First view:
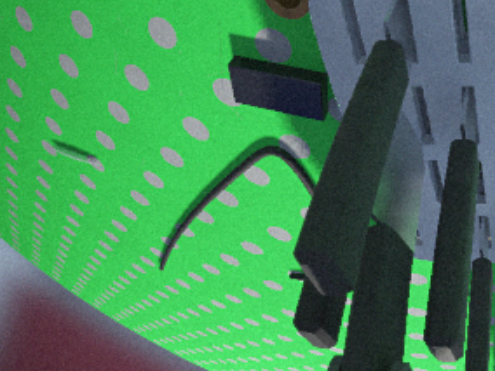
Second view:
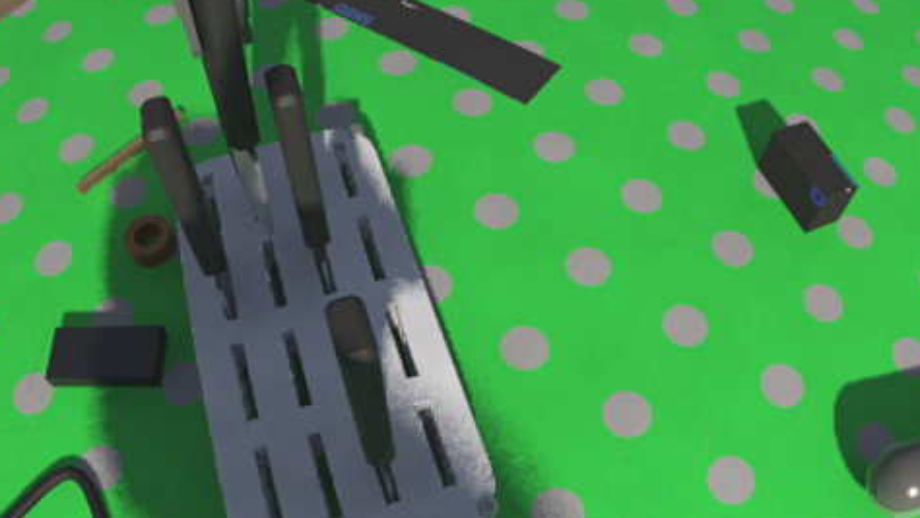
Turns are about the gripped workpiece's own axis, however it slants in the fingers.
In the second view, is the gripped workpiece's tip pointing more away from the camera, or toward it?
Away
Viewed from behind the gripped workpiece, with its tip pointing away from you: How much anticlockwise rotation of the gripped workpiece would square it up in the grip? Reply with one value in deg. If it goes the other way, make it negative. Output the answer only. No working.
-14.3
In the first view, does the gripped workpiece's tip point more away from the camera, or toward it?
Away
